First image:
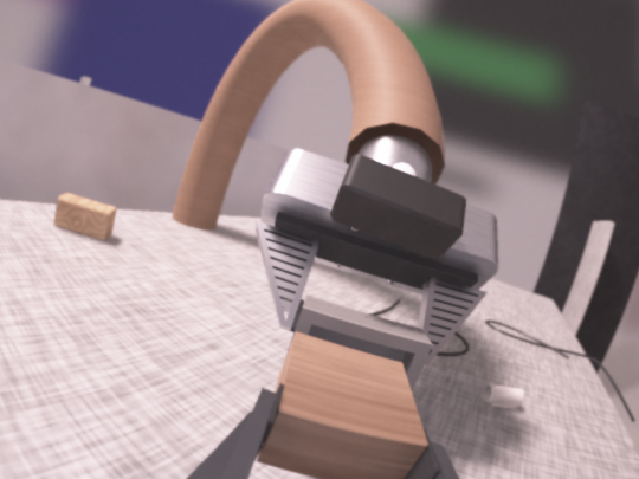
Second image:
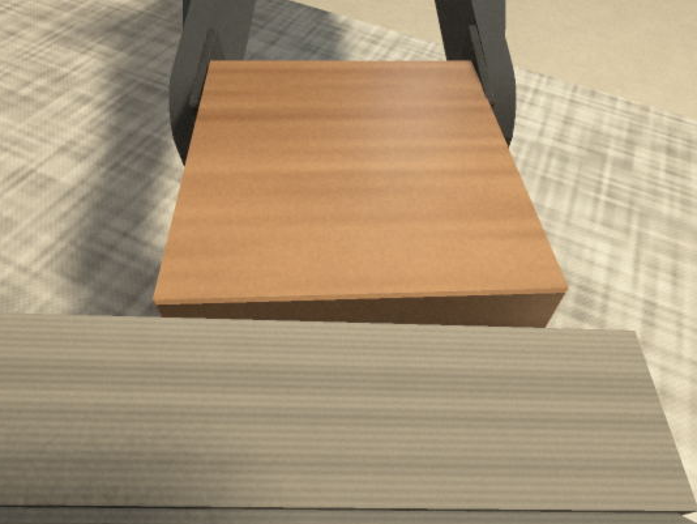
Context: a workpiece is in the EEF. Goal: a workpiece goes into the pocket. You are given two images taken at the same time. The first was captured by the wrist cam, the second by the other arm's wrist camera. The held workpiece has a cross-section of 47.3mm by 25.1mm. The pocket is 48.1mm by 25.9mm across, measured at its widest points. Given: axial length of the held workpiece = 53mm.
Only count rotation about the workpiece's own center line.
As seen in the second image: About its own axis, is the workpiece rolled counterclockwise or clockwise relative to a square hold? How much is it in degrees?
Clockwise, 2°

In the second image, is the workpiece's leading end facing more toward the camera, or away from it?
Toward

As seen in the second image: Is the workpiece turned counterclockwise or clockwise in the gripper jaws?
Clockwise
